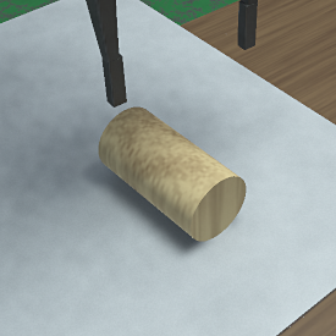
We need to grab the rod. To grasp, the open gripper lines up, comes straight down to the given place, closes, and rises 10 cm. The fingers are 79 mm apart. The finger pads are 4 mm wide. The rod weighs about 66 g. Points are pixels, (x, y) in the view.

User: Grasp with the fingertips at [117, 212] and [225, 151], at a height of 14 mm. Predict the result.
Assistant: It's held firmly, and lifts cleanly.
